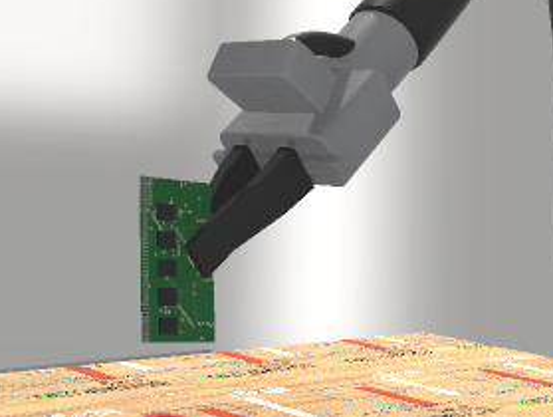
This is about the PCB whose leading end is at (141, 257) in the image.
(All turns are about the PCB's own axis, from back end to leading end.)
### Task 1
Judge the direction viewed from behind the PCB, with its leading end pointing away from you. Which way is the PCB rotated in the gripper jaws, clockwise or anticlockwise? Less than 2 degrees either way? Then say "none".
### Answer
Clockwise
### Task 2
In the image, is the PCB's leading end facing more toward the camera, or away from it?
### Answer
Toward
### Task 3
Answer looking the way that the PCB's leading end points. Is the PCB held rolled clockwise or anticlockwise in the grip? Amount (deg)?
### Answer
9 degrees clockwise
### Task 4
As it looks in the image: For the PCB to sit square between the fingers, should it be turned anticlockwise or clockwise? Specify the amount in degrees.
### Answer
9 degrees clockwise
